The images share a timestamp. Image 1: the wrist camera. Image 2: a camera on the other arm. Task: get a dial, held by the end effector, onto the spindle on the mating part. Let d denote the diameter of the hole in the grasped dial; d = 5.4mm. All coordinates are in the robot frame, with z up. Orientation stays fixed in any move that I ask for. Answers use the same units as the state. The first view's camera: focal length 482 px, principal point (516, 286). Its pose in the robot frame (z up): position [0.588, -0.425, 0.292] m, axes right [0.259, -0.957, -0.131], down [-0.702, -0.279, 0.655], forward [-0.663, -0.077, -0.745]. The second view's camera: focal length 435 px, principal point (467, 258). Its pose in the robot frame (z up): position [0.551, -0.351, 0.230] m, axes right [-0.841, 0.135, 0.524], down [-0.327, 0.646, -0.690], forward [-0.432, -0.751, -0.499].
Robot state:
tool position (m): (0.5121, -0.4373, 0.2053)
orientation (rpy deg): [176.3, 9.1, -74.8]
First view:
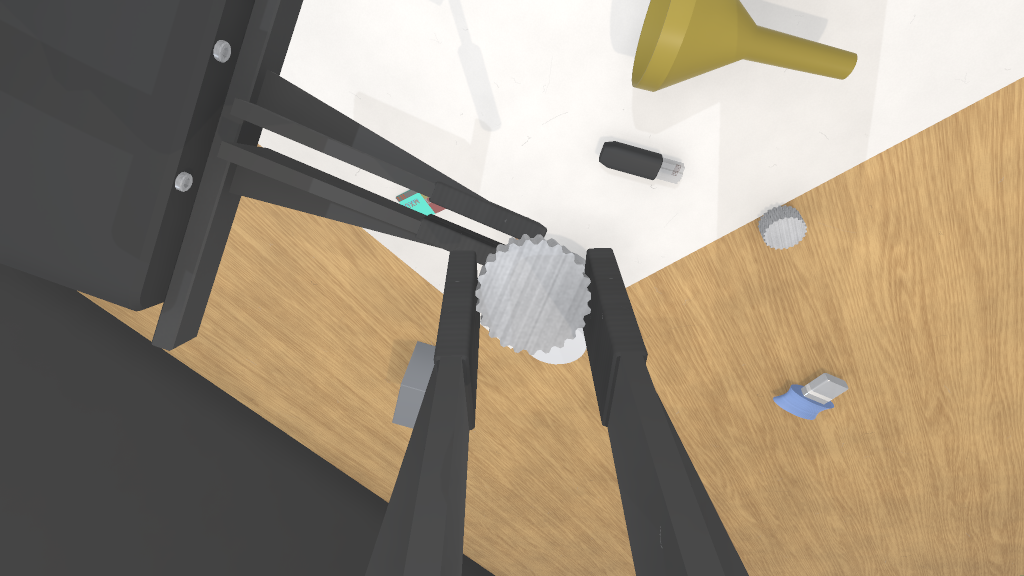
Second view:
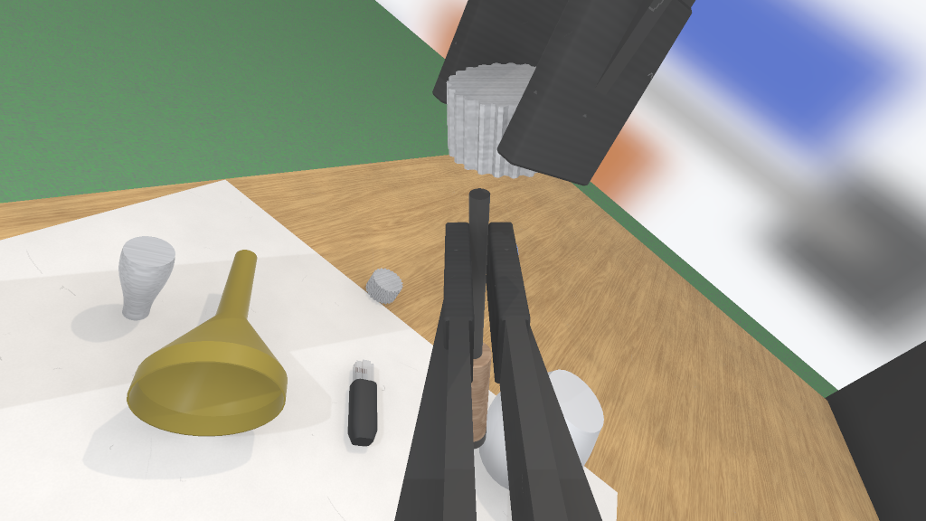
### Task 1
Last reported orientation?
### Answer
[176.3, 9.1, -74.8]
